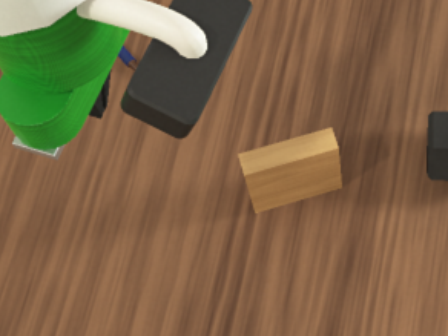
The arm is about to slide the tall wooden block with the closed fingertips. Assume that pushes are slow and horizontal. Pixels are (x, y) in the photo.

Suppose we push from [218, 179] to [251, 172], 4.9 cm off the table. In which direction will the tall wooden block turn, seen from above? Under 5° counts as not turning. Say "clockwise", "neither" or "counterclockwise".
neither
